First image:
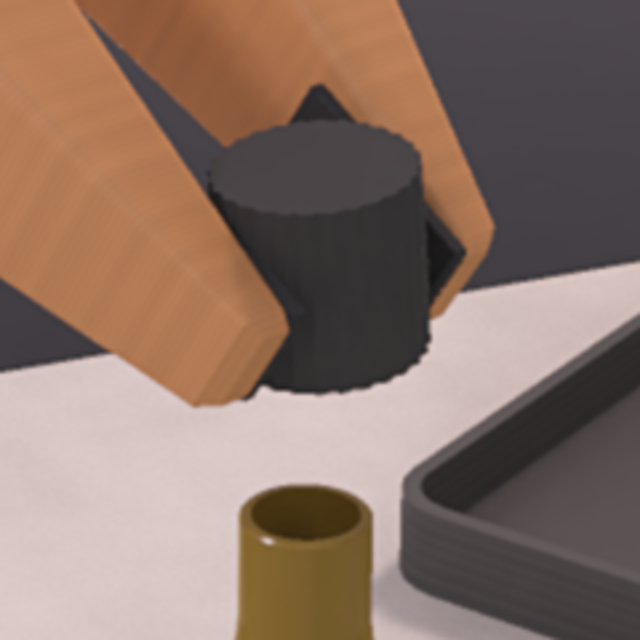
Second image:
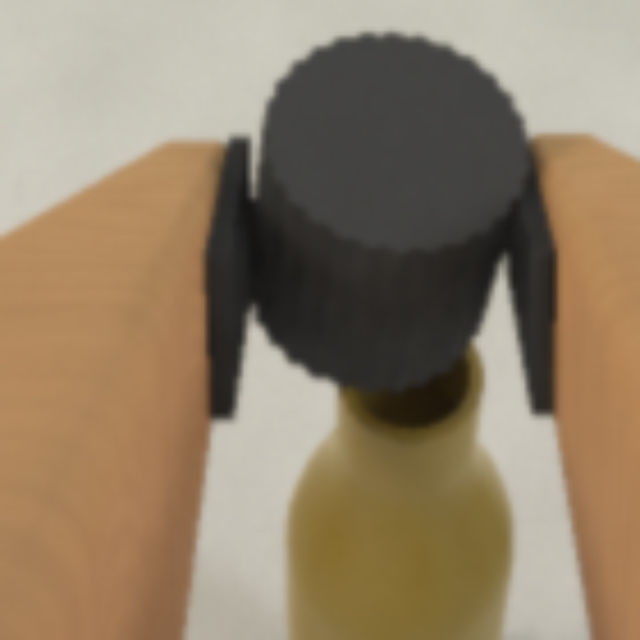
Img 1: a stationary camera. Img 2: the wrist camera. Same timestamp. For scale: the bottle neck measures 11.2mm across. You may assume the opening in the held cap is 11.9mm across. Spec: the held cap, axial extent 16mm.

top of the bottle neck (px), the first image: [305, 513]
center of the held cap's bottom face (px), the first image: [326, 343]
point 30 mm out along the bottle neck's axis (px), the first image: [310, 178]
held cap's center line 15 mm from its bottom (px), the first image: [315, 179]
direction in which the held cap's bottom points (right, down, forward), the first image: [0.09, 0.88, 0.47]
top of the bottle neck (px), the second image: [410, 372]
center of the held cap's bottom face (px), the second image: [367, 278]
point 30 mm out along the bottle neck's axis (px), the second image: [426, 119]
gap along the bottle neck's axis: 14 mm
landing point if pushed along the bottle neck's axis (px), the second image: [363, 386]
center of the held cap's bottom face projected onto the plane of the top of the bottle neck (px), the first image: [324, 495]
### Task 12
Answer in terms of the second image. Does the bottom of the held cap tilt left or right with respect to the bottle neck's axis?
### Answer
left
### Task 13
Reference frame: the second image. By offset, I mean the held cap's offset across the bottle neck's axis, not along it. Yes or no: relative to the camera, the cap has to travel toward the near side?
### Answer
No
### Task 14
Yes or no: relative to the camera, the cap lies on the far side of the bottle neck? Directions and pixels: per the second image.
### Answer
No
